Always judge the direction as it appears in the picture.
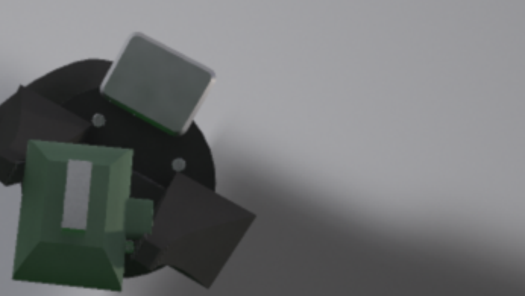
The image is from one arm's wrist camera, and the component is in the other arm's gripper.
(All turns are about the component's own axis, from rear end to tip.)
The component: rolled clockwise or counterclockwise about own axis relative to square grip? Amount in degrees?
counterclockwise, 25°

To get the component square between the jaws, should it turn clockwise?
yes
